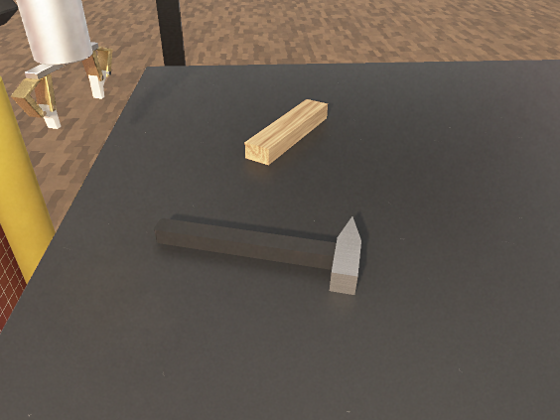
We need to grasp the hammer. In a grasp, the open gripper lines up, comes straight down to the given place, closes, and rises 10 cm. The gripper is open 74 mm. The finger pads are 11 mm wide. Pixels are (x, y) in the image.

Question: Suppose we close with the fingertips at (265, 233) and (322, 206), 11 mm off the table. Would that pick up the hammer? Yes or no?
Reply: No
